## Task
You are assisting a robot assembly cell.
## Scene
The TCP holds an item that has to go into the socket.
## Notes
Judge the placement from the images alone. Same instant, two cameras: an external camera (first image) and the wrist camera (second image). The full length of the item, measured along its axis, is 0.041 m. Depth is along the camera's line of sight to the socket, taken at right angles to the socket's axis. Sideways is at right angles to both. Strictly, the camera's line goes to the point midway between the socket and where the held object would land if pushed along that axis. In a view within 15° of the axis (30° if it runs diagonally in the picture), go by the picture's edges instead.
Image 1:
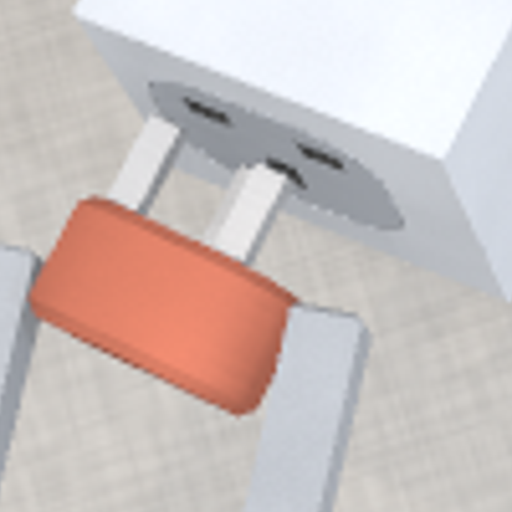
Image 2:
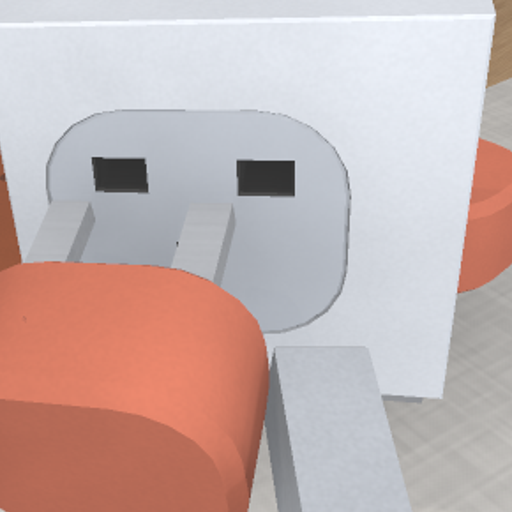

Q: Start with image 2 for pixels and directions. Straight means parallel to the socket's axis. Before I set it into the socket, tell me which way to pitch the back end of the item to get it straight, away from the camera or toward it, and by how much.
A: Toward the camera by 10.1°

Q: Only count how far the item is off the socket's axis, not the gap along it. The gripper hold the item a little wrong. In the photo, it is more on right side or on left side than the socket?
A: Left side

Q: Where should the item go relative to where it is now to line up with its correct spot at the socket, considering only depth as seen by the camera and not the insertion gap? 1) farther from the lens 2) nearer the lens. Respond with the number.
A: 2

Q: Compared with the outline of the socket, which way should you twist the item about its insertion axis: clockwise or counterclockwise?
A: Twist it clockwise.
